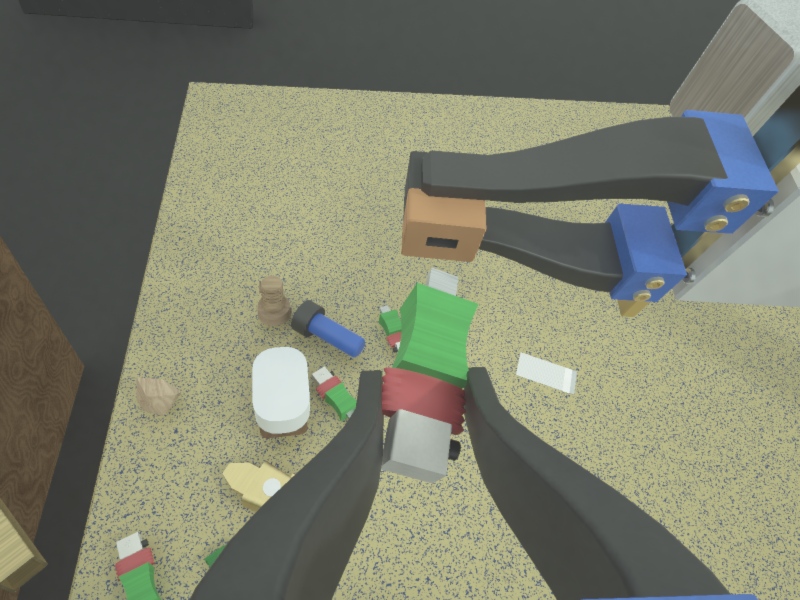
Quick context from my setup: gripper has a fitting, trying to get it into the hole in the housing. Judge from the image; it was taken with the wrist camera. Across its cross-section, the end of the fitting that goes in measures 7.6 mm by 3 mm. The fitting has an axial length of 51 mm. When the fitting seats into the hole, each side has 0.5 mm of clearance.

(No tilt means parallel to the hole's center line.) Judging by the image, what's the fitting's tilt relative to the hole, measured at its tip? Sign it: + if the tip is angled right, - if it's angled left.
7°
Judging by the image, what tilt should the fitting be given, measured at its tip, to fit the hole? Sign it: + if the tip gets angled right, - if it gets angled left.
-7°
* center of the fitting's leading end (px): (442, 275)
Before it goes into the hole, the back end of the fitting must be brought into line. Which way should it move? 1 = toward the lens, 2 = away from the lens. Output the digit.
2
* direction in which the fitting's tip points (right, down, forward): [0.17, -0.81, 0.56]
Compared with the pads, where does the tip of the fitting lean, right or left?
right
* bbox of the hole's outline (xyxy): [425, 236, 458, 248]
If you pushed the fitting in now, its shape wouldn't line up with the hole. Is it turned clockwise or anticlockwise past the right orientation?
It's turned clockwise past it.
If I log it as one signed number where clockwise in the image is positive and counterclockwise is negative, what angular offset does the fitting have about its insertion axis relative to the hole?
13°
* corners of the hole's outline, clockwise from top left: (427, 236), (458, 239), (456, 248), (425, 245)
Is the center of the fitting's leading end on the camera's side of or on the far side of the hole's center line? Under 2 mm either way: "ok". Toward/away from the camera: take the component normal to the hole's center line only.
ok
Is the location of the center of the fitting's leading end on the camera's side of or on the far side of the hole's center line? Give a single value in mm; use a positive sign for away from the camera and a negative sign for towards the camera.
-1.4
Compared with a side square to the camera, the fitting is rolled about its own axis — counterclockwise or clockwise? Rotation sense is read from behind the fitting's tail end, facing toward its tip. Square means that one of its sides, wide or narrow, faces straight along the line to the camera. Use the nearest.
clockwise
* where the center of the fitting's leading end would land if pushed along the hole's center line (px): (443, 239)
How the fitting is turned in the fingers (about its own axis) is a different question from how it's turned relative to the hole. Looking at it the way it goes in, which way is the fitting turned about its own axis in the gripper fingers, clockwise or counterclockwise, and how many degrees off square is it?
20° clockwise
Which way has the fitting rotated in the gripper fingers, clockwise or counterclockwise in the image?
Clockwise
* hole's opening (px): (442, 242)
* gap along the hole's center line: 11.5 mm
